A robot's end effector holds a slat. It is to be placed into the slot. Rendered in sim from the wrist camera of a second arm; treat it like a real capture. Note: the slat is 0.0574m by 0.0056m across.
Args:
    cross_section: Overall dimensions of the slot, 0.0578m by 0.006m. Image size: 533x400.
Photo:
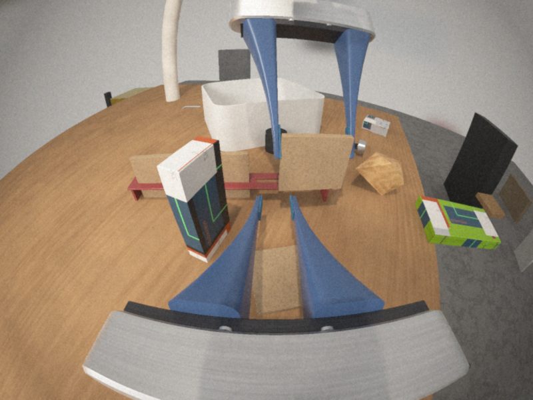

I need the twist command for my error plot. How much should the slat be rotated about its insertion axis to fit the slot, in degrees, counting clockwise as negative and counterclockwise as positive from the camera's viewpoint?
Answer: -3.7°
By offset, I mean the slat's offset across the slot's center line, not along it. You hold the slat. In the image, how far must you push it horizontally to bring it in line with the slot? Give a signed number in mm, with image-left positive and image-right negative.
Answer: +24 mm
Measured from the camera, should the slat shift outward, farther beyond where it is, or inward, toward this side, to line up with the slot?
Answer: Outward
